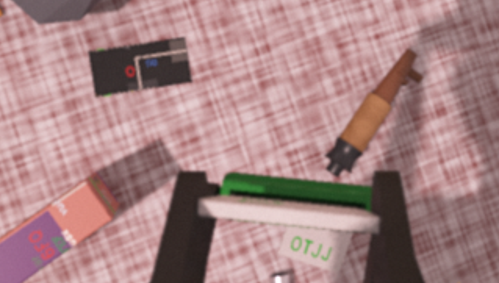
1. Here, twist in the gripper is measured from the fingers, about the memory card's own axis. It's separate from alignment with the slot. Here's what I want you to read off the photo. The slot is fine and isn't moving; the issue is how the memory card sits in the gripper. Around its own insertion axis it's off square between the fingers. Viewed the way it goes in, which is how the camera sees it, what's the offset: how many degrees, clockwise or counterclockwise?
6 degrees clockwise
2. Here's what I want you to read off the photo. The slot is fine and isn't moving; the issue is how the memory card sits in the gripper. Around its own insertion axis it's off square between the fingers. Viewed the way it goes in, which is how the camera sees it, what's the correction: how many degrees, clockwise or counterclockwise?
6 degrees counterclockwise
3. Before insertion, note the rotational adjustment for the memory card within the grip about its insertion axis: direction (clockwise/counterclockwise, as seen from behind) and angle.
Counterclockwise, 6°
